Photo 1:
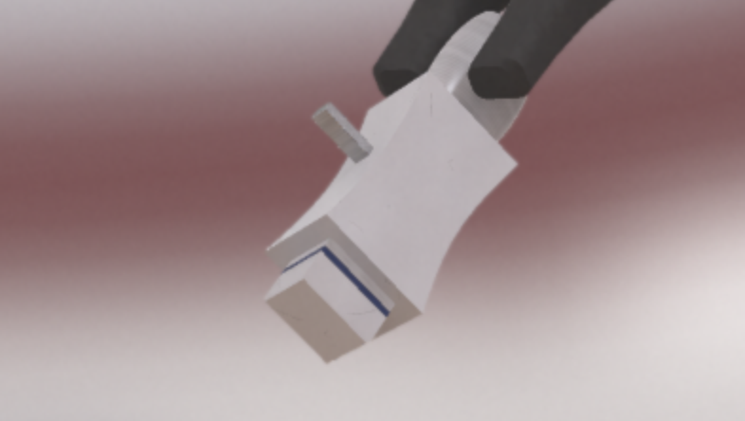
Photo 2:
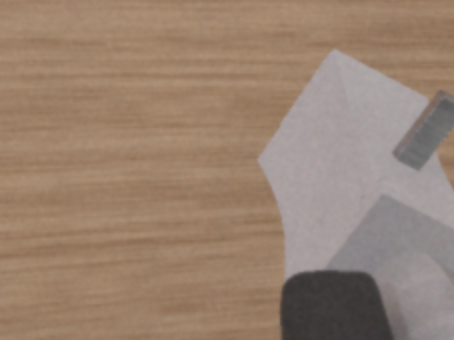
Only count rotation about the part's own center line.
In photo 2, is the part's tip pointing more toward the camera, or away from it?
away

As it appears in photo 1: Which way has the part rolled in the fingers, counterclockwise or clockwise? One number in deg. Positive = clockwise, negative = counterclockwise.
-27

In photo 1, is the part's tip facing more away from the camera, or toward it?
toward

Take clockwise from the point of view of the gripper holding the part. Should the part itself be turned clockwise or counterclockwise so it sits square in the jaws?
counterclockwise

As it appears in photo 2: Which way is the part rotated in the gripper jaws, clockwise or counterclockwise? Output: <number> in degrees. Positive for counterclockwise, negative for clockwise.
-27
